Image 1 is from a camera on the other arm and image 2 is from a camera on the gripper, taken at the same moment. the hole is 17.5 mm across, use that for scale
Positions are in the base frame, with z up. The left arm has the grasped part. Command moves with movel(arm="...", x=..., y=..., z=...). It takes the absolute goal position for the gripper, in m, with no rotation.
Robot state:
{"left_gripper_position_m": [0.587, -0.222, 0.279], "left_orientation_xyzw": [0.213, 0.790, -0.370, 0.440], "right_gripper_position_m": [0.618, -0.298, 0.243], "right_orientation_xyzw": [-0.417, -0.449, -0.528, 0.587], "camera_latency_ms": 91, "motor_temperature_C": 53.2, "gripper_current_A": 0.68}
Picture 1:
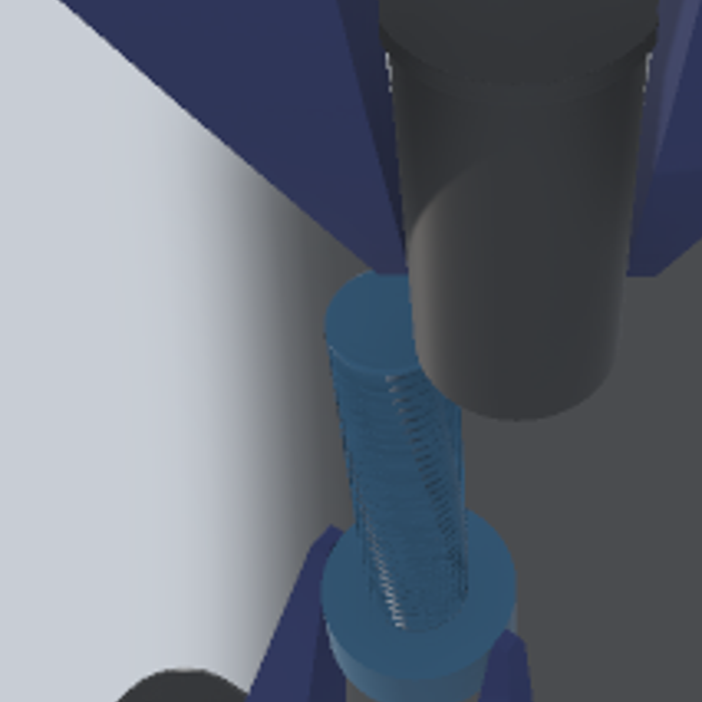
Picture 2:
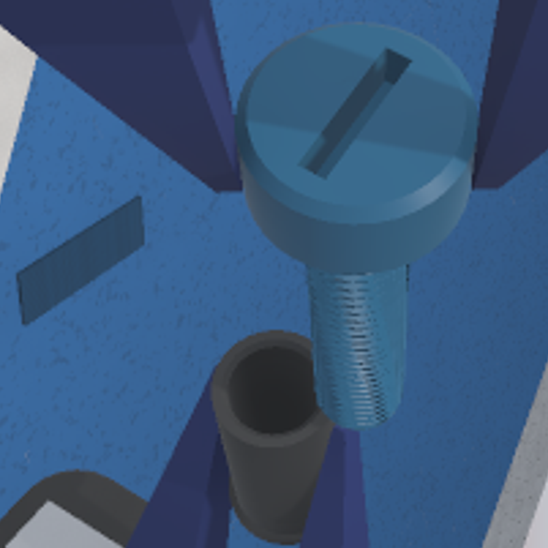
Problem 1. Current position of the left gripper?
[0.587, -0.222, 0.279]

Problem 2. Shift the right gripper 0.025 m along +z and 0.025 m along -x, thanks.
movel(arm="right", x=0.593, y=-0.298, z=0.268)
